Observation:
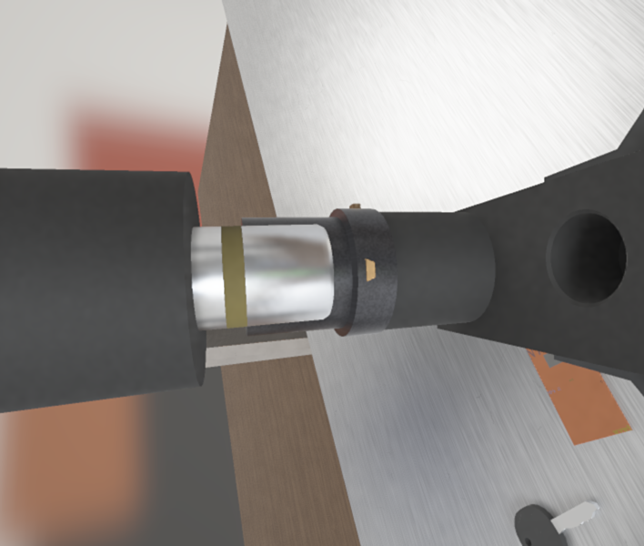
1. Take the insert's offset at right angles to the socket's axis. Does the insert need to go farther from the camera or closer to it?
Closer to the camera, by 6 mm.

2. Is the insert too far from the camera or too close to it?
Too far from the camera, by 6 mm.

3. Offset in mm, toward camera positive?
-6 mm
